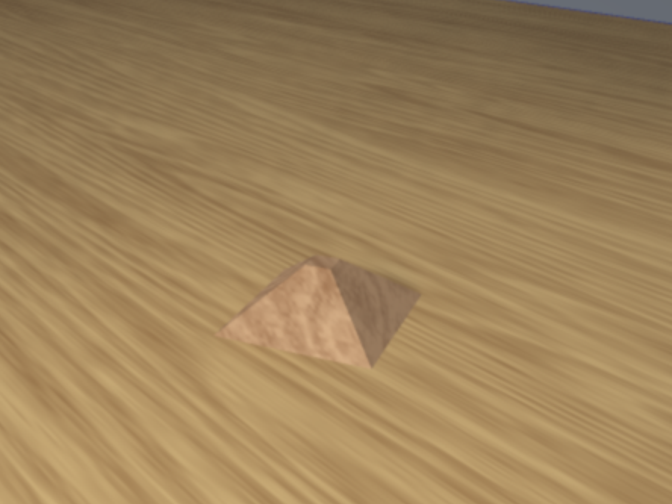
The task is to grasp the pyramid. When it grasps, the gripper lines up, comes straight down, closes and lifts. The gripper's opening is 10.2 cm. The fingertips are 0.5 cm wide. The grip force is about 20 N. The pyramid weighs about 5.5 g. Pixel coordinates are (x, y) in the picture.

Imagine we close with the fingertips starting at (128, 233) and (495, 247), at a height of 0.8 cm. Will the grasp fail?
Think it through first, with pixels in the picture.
Way in: clear.
Between the pads: nothing. They close 1.2 cm to the side of it.
Answer: Yes
